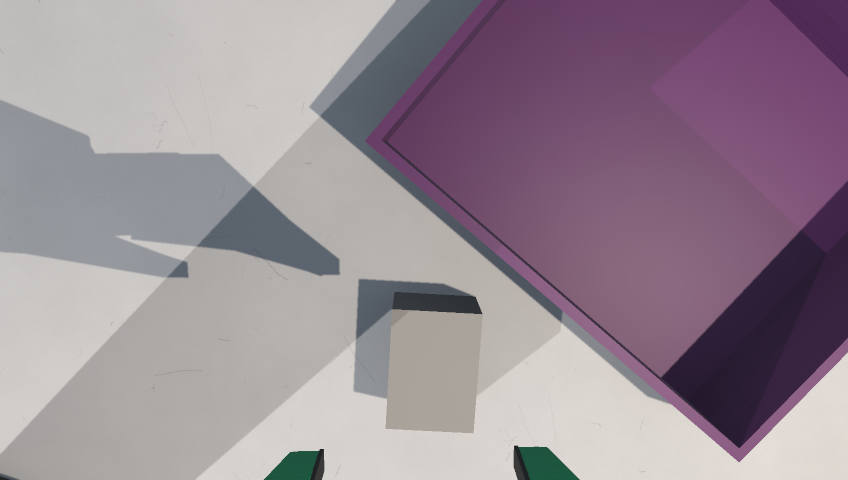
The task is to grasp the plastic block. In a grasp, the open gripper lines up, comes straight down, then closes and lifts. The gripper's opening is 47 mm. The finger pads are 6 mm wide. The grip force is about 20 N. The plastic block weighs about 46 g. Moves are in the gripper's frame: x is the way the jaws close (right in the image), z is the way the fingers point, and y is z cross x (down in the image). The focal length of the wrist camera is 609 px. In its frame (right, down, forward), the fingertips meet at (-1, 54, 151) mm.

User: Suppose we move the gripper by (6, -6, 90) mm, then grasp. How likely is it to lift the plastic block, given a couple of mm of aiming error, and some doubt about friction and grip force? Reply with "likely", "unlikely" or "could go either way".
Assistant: could go either way
